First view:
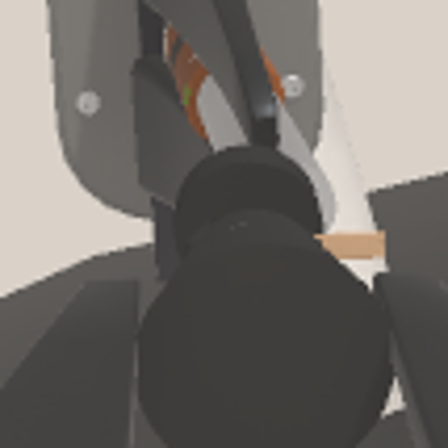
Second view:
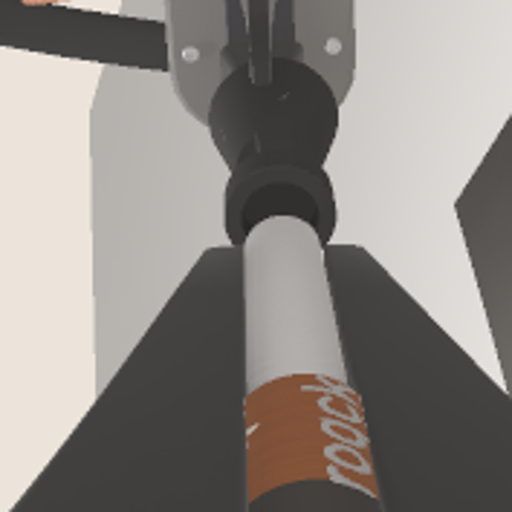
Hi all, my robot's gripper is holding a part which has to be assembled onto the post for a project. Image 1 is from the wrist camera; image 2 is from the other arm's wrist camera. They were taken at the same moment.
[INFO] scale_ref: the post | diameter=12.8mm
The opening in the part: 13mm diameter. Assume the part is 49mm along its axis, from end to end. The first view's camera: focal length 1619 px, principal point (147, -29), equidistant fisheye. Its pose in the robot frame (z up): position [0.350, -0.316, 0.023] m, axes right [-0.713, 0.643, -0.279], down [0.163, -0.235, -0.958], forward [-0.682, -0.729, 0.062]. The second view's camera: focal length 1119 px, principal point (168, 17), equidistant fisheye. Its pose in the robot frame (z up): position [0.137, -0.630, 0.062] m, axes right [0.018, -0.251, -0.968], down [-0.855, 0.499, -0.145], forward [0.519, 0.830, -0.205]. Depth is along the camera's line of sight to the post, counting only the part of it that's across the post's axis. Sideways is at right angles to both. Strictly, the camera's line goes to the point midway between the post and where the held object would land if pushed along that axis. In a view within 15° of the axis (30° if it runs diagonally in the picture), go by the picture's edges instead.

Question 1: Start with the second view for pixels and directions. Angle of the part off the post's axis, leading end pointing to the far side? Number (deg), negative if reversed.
5
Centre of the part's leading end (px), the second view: (280, 218)
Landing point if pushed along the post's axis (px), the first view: (246, 210)
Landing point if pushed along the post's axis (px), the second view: (280, 219)
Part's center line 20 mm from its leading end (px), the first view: (253, 267)
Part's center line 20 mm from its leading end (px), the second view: (277, 172)
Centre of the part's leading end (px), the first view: (247, 212)
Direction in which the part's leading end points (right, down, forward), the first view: [0.02, -0.18, 0.98]
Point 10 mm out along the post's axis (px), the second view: (280, 230)

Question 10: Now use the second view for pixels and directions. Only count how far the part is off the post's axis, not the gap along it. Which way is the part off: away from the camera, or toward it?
toward

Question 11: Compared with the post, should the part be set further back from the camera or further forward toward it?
Further back
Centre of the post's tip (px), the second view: (282, 251)
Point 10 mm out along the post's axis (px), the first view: (300, 233)
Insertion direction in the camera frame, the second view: [-0.06, 0.16, -0.98]
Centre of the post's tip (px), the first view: (288, 209)
